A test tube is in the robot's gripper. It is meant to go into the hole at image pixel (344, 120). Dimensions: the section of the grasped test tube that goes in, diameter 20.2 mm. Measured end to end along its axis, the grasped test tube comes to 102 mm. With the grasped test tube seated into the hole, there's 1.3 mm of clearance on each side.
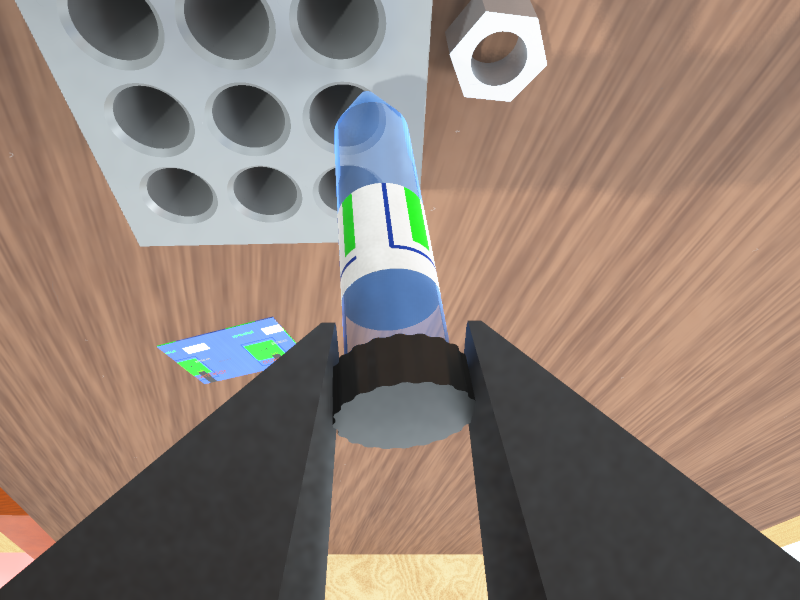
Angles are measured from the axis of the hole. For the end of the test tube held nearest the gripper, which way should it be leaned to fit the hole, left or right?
left
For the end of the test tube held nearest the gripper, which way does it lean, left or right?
right
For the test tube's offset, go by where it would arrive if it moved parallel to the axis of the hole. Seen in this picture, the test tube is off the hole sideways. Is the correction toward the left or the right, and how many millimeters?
Toward the left, 7 mm
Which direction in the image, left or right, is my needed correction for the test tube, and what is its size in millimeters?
Left, 7 mm
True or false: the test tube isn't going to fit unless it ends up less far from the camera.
False
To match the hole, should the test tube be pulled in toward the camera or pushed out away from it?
Pushed out
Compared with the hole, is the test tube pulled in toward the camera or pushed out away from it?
Pulled in
